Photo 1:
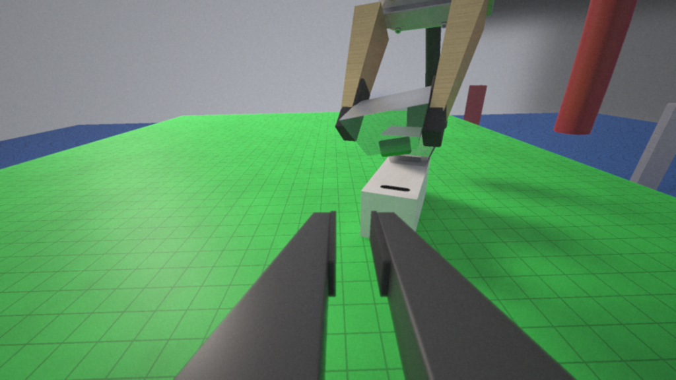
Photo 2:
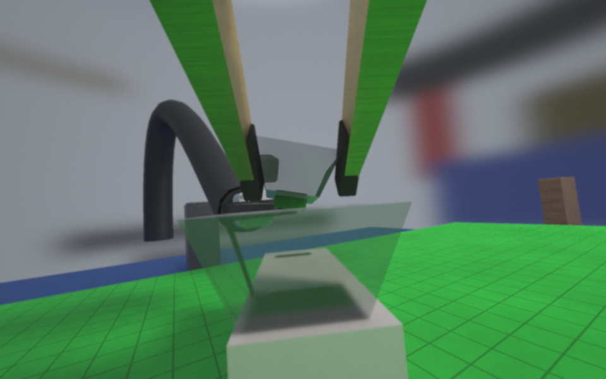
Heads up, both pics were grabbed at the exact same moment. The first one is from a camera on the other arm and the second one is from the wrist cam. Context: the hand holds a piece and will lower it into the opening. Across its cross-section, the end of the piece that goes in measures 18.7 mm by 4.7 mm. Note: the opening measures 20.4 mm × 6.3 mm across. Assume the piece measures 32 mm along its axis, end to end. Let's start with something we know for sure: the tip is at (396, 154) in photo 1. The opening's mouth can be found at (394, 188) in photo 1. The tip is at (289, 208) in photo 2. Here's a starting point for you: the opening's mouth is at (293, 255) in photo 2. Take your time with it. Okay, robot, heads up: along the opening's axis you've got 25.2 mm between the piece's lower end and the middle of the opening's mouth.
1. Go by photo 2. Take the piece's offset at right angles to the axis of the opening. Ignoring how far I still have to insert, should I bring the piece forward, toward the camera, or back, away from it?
I should bring it forward.
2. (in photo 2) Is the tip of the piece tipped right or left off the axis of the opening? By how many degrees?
Left, 12 degrees
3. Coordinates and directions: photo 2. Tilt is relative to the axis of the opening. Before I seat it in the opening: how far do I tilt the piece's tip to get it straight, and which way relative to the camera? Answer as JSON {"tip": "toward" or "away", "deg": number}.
{"tip": "away", "deg": 9}
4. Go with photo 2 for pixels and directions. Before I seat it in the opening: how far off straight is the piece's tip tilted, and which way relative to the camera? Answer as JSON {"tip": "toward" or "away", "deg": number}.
{"tip": "toward", "deg": 9}
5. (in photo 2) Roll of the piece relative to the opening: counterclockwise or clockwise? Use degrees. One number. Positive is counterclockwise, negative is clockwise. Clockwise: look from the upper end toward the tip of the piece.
3
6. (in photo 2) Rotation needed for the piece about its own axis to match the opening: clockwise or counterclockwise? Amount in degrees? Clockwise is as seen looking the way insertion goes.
Clockwise, 3 degrees
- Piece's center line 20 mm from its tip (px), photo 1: (390, 123)
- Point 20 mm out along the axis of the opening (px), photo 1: (397, 159)
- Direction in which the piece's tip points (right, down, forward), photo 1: [0.27, 0.85, 0.45]
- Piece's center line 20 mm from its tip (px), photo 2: (293, 175)
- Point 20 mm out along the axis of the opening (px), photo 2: (290, 218)
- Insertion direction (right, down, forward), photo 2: [0.08, 0.99, -0.07]
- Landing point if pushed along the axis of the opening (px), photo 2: (292, 253)
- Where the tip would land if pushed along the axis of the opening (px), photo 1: (393, 191)
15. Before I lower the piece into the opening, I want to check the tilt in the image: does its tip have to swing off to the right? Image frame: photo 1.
No
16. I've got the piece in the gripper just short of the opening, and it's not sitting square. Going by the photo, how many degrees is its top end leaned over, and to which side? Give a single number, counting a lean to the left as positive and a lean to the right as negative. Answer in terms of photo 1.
13°
